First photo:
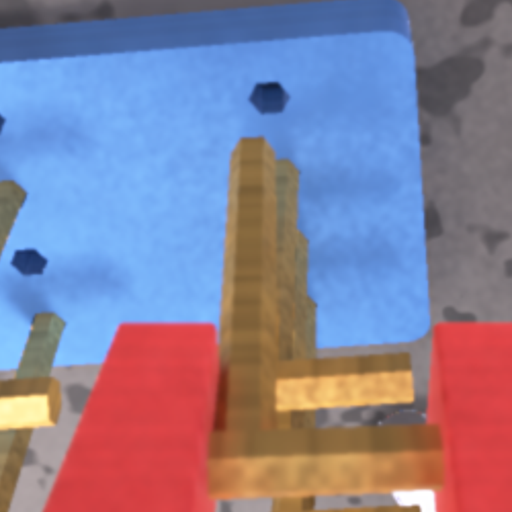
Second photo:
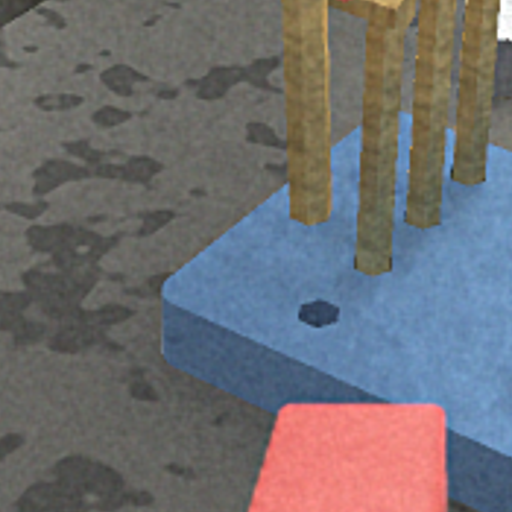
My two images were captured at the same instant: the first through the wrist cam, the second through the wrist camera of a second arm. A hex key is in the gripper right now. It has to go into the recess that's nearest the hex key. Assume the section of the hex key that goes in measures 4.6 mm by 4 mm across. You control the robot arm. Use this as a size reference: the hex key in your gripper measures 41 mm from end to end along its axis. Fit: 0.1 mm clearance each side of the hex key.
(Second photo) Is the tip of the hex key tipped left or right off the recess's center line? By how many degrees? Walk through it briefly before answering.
Tip at [311, 214]
20 mm back along its center line: [305, 45]
If it were straight, that would be at [316, 46]
The difference has a component of 11.0 px left
At about 10.26 px/mm, that's 11.0 / 10.26 = 1.1 mm
Its rear end leans asin(1.1 / 20) = 3° that way, so its tip points right
So: Right, 3°
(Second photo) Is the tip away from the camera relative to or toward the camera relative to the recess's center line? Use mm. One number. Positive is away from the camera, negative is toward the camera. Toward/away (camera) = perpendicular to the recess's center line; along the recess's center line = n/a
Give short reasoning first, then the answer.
The second photo: tip at [311, 214], recess at [318, 313]
The first photo: tip at [253, 151], recess at [269, 98]
Let g be the gap along the axis, d the offset away from the second photo's camera, and s the offset to the right in the second photo
s ≈ -1.2 mm
In the second photo it looks 10.0 mm out along the axis: 0.78 g + 0.62 d = 10.0
In the first photo it looks -1.2 mm across the axis (right is positive): 0.7 d - 0.71 s = -1.2
Solving: g = 15.2 mm, d = -2.9 mm
So: -2.9
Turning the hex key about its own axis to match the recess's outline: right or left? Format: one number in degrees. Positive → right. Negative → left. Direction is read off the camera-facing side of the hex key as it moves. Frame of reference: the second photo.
+5
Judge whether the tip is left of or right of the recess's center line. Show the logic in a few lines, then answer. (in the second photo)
Tip at [311, 214], recess at [318, 313]
Gap along the axis ≈ 15.0 mm
Pushed straight in, it lands at [307, 330]
Its miss has a component of 11.0 px left
Scale that way ≈ 9.31 px/mm
Offset = 11.0 / 9.31 = 1.2 mm
So: Left
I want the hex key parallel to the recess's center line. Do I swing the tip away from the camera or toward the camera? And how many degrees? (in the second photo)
0°
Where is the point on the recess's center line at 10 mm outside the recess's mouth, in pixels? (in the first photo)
[265, 147]
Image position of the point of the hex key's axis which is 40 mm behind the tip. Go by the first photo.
[243, 478]
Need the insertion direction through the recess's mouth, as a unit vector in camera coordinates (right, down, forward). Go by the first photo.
[0.00, -0.50, 0.87]
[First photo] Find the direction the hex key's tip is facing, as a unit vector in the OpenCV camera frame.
[-0.04, -0.47, 0.88]
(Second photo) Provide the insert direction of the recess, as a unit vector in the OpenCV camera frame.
[-0.07, 0.89, 0.45]
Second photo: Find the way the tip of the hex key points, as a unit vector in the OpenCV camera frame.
[-0.02, 0.89, 0.45]
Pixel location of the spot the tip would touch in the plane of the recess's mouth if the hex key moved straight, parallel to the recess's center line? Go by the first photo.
[261, 76]
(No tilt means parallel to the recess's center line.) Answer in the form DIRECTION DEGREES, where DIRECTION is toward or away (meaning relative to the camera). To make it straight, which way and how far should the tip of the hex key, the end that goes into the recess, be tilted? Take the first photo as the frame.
toward 2
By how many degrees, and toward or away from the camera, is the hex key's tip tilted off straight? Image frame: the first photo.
2 degrees, away from the camera.
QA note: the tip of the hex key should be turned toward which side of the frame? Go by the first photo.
Right
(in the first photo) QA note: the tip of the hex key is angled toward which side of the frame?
Left
